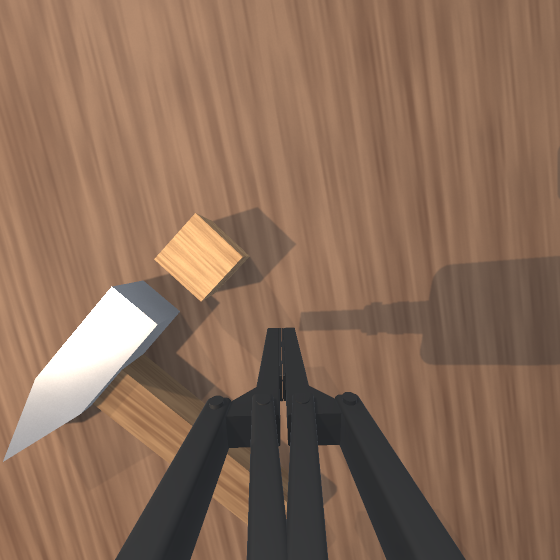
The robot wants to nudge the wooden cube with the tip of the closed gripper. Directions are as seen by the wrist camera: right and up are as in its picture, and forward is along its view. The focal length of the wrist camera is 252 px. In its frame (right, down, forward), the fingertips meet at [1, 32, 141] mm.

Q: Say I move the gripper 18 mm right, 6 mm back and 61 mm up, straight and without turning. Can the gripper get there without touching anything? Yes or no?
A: Yes

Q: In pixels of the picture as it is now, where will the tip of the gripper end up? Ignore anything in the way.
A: [315, 227]

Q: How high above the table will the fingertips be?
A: 21 mm

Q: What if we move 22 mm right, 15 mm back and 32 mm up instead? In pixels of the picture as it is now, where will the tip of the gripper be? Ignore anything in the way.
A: [325, 281]

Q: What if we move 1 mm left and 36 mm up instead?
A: [280, 273]
